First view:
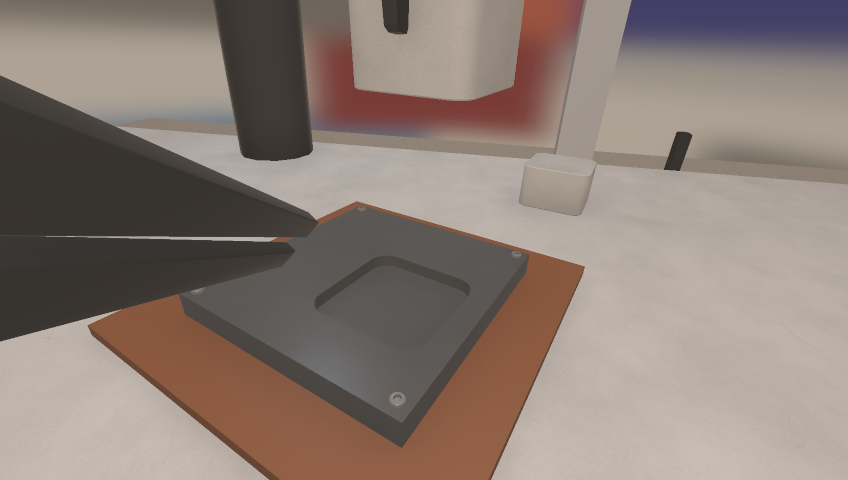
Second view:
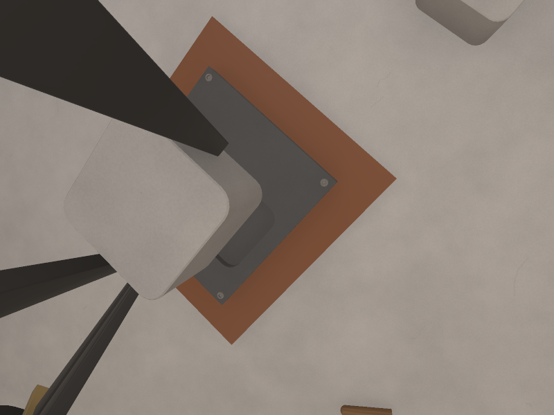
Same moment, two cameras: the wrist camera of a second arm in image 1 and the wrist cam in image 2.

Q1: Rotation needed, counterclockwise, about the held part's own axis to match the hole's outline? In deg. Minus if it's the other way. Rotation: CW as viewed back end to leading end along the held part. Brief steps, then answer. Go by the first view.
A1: Across its leading end, its midline runs from [386, 81] to [494, 92]
Matched to the hole, that would run from [386, 81] to [494, 93]
So it's rolled about 1° counterclockwise
=> -1

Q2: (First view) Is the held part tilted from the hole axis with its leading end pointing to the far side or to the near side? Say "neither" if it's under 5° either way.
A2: neither

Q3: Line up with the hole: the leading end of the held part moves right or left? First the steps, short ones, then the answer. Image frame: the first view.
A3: Leading end at [436, 86], hole at [395, 294]
Gap along the axis ≈ 83.0 mm
Pushed straight in, it lands at [428, 264]
Its miss has a component of 31.9 px right
Scale that way ≈ 2.12 px/mm
Offset = 31.9 / 2.12 = 15.0 mm
=> left

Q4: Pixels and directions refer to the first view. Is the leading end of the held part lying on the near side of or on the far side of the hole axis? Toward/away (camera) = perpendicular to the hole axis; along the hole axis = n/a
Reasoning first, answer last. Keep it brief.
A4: The first view: leading end at [436, 86], hole at [395, 294]
The second view: leading end at [190, 196], hole at [227, 219]
Let g be the gap along the axis, d the offset away from the first view's camera, and s the offset to the right in the first view
s ≈ 15.0 mm
In the first view it looks 82.1 mm out along the axis: 0.81 g + 0.58 d - 0.03 s = 82.1
In the second view it looks -14.7 mm across the axis (down is positive): -0.86 d + 0.51 s = -14.7
Solving: g = 83.3 mm, d = 26.0 mm
=> far side

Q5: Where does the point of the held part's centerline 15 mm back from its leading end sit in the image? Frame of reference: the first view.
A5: [438, 44]

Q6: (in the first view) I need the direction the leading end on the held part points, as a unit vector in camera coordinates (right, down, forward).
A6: [-0.02, 0.87, 0.50]

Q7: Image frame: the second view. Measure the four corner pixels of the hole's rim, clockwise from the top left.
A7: [223, 163], [280, 218], [231, 272], [178, 220]

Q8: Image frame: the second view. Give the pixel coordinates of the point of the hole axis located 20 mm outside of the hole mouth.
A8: [214, 223]

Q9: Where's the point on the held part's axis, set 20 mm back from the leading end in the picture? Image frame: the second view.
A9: [162, 202]

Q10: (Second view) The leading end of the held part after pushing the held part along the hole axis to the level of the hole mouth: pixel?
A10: [252, 186]

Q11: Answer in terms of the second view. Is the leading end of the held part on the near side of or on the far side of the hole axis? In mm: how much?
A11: 24.9 mm to the near side
